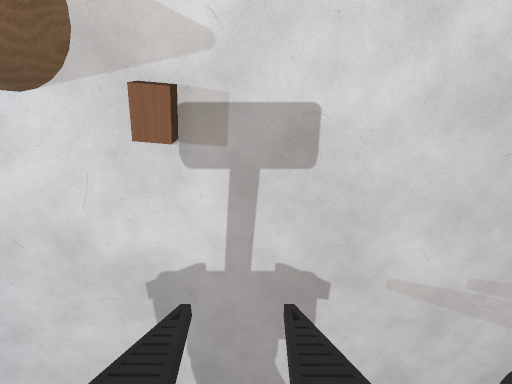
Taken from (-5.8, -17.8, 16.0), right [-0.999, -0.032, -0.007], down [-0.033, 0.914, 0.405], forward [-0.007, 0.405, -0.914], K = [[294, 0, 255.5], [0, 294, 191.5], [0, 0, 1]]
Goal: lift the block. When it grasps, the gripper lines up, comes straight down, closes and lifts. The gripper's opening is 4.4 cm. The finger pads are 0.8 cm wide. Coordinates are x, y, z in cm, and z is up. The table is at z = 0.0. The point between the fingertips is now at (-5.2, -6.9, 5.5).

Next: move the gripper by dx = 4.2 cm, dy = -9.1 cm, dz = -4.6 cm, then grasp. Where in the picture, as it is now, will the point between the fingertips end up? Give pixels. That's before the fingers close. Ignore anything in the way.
(160, 96)

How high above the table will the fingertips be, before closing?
0.9 cm

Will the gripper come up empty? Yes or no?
No
